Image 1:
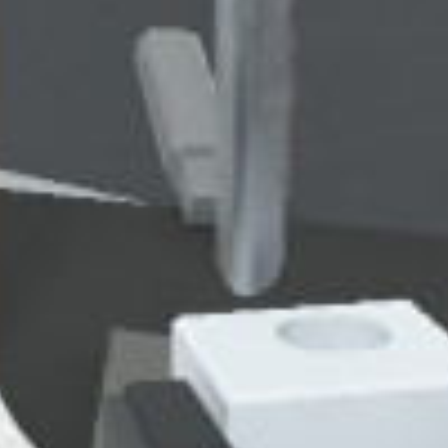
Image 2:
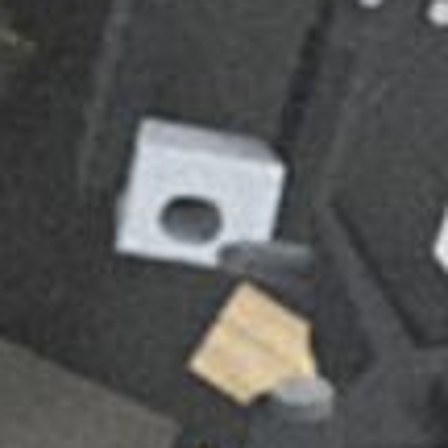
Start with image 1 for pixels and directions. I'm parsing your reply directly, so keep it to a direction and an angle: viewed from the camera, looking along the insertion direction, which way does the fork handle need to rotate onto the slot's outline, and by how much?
clockwise 22°
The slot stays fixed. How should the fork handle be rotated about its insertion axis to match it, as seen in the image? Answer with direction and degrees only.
clockwise 22 degrees
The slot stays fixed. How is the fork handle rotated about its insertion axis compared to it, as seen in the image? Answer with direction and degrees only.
counterclockwise 22 degrees
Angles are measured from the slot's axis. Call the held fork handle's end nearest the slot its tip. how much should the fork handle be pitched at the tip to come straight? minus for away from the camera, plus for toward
+15°
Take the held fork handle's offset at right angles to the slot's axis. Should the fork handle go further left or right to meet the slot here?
right
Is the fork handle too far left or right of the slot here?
left
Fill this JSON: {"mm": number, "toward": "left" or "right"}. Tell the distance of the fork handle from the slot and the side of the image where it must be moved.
{"mm": 9.6, "toward": "right"}
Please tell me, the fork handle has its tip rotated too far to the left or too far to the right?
Too far to the right.
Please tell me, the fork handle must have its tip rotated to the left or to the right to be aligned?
To the left.
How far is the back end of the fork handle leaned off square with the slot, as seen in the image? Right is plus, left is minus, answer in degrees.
-2°
